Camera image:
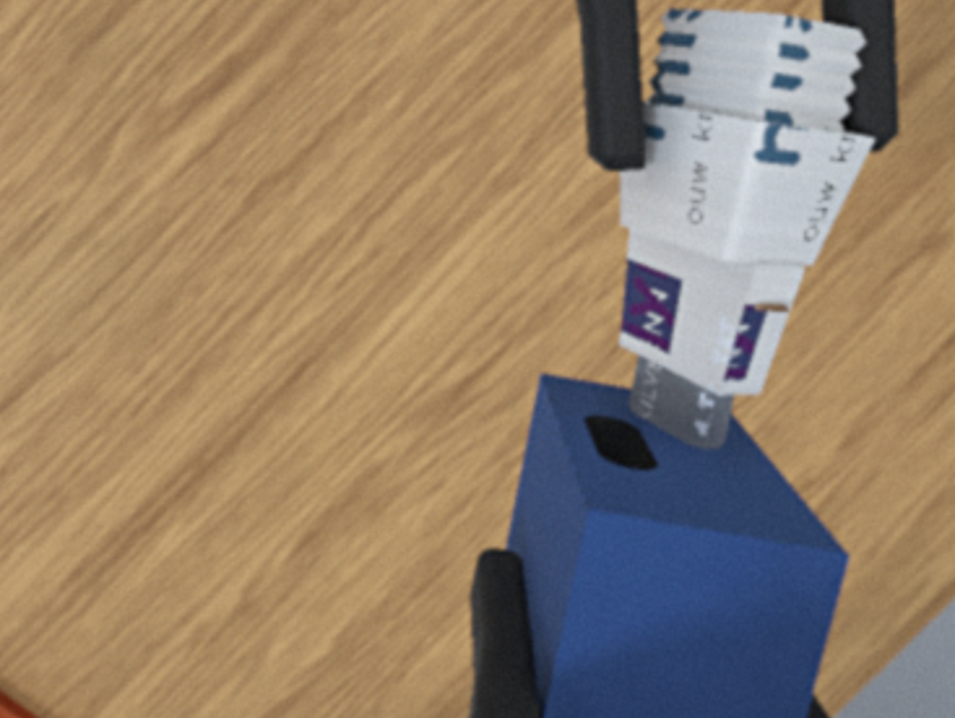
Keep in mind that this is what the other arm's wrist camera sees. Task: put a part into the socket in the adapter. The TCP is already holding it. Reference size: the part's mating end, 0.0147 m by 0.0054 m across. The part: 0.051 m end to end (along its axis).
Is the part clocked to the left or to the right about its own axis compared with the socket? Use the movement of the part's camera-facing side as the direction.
Right
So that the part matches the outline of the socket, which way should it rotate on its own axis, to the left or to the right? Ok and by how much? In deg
Left, 28.8°
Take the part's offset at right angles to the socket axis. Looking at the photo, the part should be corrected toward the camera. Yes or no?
Yes
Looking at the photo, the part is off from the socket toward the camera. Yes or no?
No
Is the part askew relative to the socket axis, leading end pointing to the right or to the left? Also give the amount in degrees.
Right, 0.7°
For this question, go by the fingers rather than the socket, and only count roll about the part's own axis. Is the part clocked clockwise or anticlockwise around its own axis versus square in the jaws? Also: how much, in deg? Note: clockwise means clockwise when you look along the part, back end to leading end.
Anticlockwise, 28.3°
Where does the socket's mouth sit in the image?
(619, 441)
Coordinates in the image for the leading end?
(673, 426)
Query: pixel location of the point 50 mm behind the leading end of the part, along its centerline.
(759, 27)
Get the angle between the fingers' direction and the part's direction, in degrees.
13.9°
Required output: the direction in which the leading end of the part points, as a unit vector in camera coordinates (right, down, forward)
[-0.15, 0.97, 0.18]
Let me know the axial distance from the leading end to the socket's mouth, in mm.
0.2 mm
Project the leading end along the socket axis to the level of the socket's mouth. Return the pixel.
(673, 427)
